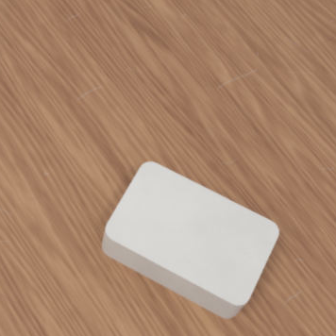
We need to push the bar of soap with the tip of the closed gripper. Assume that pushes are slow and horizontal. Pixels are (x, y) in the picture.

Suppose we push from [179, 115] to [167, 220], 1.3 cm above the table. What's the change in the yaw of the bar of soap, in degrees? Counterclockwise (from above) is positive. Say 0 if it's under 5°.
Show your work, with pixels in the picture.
In the picture, it goes mostly down.
The center of mass is at [188, 238].
The push's line passes left of the center of mass.
Pushing down, left of the center of mass, turns it counterclockwise.
Answer: 26
